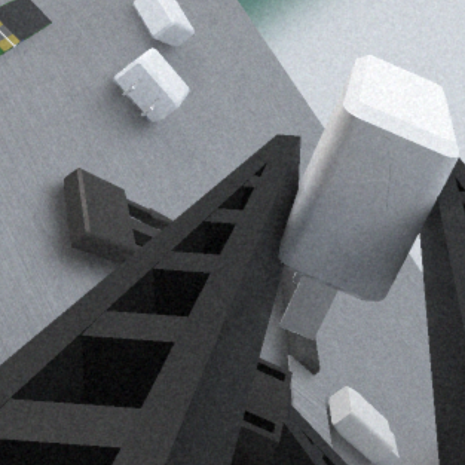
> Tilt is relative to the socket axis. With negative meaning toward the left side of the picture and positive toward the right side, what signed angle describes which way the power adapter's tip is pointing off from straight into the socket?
+2°

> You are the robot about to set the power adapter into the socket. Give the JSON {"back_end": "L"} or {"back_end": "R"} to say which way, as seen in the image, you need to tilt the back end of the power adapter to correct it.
{"back_end": "R"}

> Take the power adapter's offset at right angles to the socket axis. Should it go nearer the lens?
Yes

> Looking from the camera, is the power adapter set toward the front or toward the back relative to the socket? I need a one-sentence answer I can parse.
It is set toward the back.

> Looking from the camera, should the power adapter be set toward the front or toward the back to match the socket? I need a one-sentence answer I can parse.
It should be set toward the front.

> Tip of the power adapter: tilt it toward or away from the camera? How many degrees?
Toward, 7°
